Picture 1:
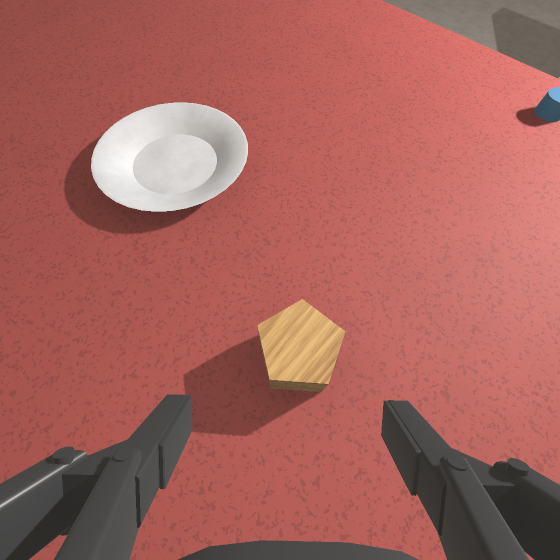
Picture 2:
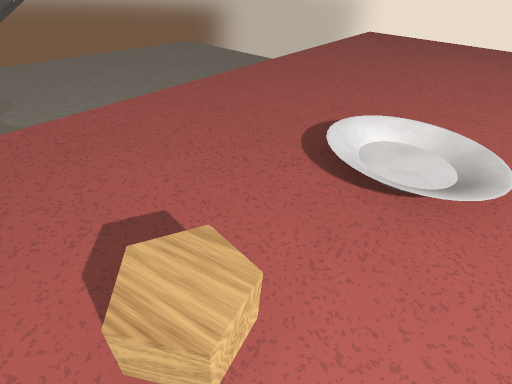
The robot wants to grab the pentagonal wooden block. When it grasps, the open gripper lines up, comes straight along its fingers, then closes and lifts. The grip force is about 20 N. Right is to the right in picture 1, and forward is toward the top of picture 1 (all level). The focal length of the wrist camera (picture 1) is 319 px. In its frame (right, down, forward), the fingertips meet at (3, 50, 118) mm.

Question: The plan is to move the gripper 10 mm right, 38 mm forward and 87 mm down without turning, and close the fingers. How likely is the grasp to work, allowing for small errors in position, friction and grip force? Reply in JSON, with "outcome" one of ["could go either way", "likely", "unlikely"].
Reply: {"outcome": "could go either way"}

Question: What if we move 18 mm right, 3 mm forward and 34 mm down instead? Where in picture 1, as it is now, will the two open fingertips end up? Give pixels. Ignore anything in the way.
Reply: (248, 413) and (398, 417)

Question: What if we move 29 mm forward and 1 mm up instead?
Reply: (200, 337) and (372, 341)

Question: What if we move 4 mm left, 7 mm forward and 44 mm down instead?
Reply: (206, 405) and (345, 409)

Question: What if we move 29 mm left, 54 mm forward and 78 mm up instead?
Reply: (17, 129) and (323, 137)
